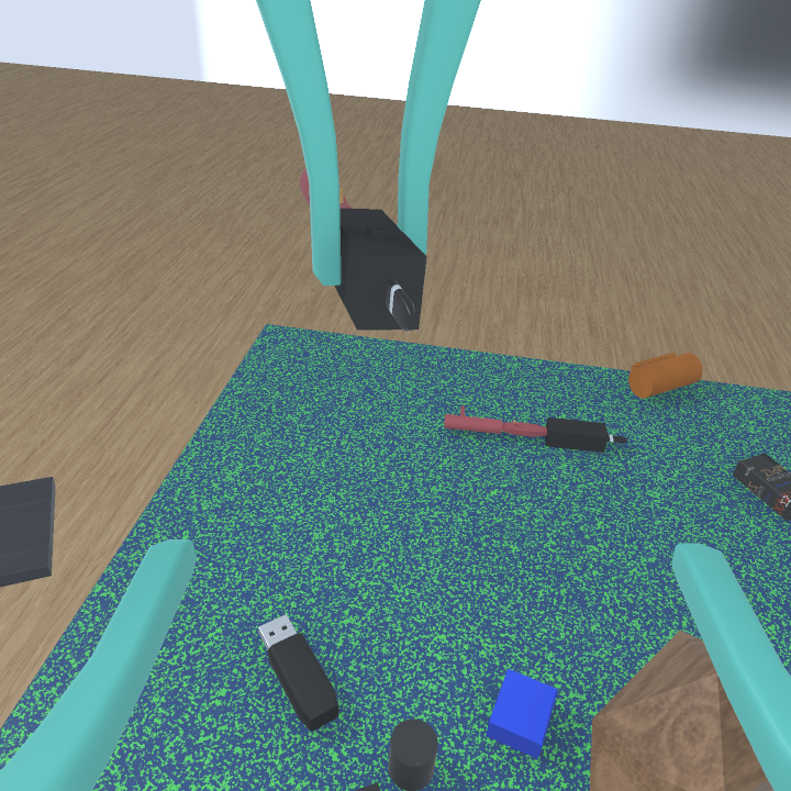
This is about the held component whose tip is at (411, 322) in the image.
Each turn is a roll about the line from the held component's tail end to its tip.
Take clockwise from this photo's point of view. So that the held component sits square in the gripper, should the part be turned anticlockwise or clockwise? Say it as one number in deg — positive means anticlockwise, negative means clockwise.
4
